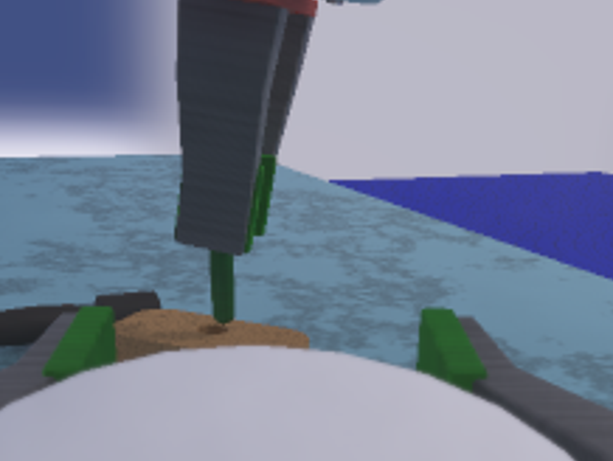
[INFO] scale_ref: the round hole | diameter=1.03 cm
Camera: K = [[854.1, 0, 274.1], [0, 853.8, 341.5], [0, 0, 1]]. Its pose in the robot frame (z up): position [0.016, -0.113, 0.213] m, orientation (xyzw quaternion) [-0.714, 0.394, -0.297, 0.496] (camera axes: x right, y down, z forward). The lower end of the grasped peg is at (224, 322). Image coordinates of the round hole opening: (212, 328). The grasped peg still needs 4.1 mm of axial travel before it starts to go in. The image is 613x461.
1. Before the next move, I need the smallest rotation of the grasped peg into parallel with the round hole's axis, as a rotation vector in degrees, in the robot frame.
[0, 5, 0]
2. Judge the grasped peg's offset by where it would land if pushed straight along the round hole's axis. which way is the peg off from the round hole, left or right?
right
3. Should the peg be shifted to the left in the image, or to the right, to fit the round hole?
It should be shifted to the left.
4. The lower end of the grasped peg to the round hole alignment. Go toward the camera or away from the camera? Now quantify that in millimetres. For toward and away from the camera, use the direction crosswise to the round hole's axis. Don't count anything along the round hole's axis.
Unclear from this view: probably between 1.0 mm toward and 12.0 mm away. A closer look or another angle would help.
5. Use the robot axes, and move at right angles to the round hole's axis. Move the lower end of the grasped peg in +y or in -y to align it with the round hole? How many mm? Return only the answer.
6.7 mm +y
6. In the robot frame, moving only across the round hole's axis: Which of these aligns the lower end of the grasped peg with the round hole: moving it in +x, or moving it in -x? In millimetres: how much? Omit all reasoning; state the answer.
2.8 mm +x
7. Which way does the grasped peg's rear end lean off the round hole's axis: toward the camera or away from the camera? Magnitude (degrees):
Unclear from this view: somewhere between 27° toward and 4° away. A closer look or another angle would help.
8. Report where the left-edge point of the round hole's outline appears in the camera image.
(197, 328)
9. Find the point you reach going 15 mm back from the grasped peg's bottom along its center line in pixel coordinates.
(222, 280)
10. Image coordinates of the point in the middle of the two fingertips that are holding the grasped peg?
(221, 236)
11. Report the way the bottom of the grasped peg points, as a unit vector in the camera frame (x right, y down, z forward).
[0.02, 0.92, 0.40]
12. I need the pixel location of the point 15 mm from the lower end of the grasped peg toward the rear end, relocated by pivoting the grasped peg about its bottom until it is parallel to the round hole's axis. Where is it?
(224, 279)
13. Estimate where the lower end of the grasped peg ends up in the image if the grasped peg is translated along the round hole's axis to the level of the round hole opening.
(224, 334)
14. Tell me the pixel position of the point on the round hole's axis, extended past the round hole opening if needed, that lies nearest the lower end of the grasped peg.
(212, 317)
